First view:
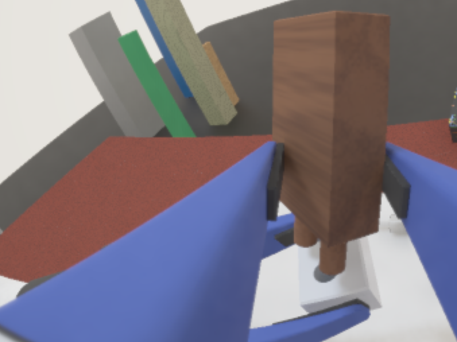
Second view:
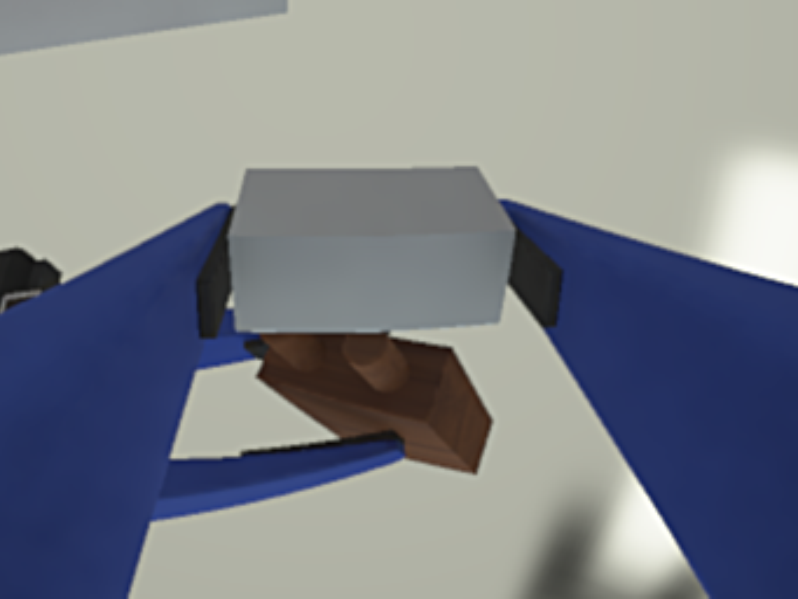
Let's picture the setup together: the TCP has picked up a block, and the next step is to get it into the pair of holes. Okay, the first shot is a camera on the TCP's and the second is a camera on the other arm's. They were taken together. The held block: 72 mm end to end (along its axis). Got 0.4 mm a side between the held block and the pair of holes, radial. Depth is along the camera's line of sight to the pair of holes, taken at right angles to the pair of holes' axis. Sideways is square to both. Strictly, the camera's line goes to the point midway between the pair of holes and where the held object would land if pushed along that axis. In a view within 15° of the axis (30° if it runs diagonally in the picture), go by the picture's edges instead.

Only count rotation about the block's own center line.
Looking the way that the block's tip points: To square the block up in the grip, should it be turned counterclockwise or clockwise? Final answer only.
Clockwise
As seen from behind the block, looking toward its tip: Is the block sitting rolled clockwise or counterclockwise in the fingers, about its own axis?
Counterclockwise
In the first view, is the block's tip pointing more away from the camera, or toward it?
Away
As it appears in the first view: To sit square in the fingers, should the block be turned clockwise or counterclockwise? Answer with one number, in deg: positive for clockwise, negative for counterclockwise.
26
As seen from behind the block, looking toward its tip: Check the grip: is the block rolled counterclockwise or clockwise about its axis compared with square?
Counterclockwise
